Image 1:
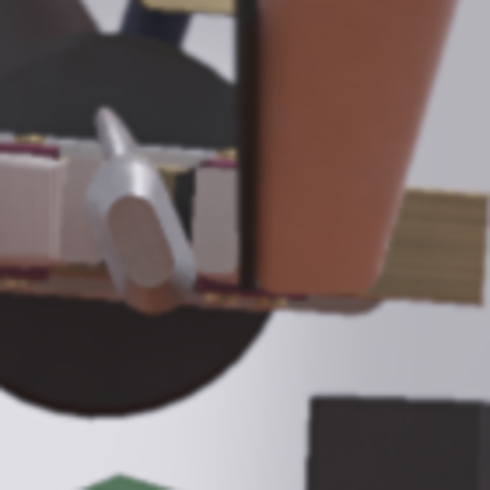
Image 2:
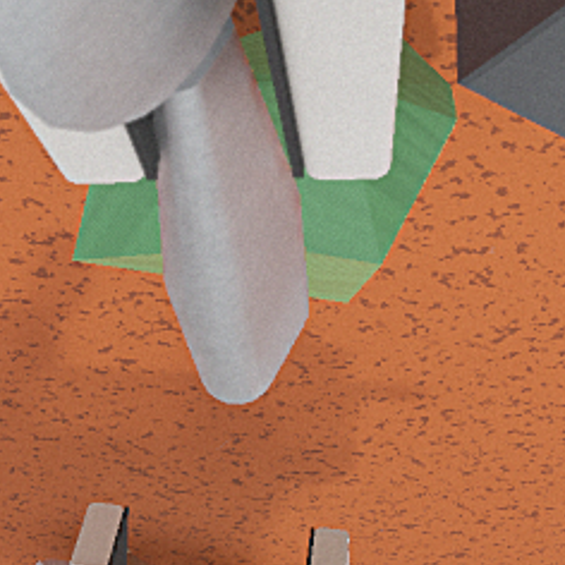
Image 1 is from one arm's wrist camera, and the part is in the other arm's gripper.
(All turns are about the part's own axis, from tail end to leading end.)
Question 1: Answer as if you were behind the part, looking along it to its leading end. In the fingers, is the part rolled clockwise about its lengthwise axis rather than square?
yes

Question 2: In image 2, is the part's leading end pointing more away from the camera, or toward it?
away

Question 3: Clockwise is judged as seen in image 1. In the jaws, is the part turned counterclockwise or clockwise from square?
counterclockwise

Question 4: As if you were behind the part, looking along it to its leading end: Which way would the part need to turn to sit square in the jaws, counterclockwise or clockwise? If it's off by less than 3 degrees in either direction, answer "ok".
counterclockwise

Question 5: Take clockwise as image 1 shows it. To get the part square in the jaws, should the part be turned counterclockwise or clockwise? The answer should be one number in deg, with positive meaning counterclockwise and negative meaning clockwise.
-27
